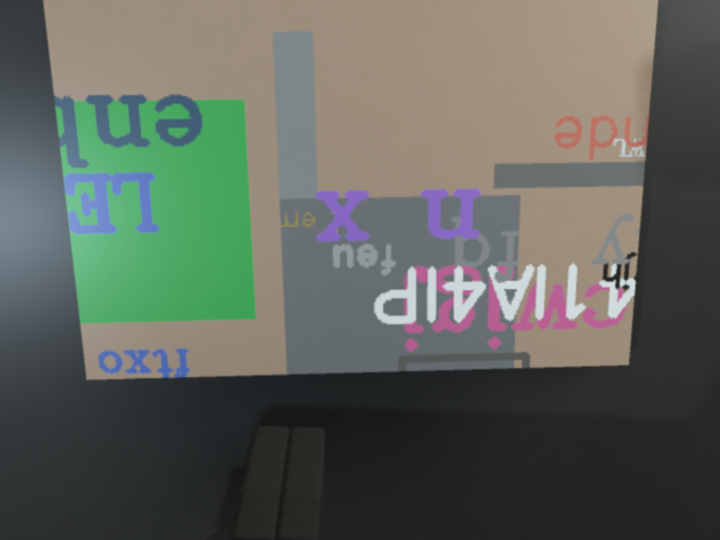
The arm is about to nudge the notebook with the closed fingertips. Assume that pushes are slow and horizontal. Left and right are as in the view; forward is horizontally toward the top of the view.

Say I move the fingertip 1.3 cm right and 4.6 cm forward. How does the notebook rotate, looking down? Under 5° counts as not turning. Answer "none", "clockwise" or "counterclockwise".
none

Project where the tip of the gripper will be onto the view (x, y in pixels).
[340, 271]

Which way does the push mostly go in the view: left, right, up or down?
up
